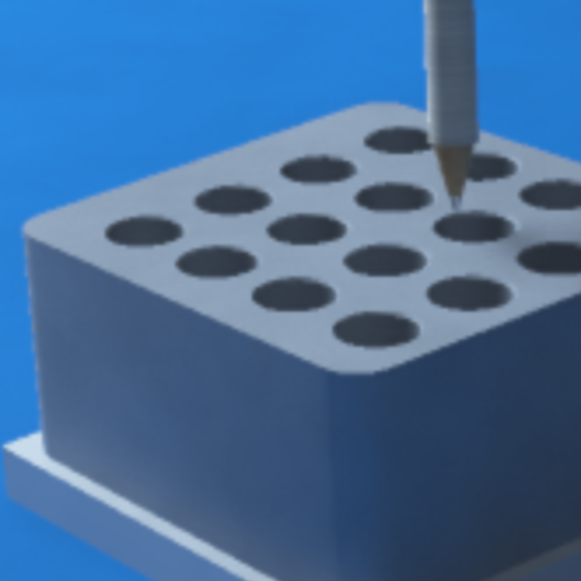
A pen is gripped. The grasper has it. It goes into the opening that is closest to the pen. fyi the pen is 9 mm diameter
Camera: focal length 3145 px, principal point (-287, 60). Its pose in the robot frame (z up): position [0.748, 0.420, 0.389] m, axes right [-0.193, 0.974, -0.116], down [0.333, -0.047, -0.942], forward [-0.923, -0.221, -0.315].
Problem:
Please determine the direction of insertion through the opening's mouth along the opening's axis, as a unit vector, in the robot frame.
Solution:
[0.00, 0.00, -1.00]

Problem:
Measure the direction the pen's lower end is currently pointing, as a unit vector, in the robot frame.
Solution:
[0.22, -0.02, -0.98]

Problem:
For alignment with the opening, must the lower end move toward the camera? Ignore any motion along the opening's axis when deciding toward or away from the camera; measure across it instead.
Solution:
no

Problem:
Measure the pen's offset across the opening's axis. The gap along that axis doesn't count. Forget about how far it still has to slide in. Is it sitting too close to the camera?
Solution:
Yes

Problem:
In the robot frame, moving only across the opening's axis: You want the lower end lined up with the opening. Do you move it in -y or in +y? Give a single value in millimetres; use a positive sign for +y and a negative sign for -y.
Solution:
3.5

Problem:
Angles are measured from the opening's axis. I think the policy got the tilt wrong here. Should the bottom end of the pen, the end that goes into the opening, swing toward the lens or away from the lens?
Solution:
away

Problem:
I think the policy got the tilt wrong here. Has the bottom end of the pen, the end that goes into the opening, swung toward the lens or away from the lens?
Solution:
toward

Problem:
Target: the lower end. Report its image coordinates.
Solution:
(456, 212)

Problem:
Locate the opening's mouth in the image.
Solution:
(475, 226)

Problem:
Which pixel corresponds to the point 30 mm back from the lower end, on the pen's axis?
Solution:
(450, 49)

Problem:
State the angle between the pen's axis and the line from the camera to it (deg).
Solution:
80.6°

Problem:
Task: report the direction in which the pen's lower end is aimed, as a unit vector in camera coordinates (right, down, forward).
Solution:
[0.06, 0.99, 0.11]

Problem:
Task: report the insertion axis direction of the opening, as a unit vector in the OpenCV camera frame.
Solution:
[0.12, 0.94, 0.31]

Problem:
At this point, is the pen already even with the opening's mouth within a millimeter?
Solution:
no

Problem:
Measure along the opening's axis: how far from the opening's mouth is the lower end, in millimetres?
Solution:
4.1 mm

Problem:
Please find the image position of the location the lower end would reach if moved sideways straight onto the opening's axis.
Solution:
(475, 206)

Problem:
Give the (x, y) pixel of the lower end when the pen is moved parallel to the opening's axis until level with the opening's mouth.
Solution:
(456, 232)

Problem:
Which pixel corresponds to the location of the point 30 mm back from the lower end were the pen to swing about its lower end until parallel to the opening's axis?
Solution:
(448, 57)

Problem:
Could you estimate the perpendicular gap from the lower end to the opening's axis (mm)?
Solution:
4.3 mm
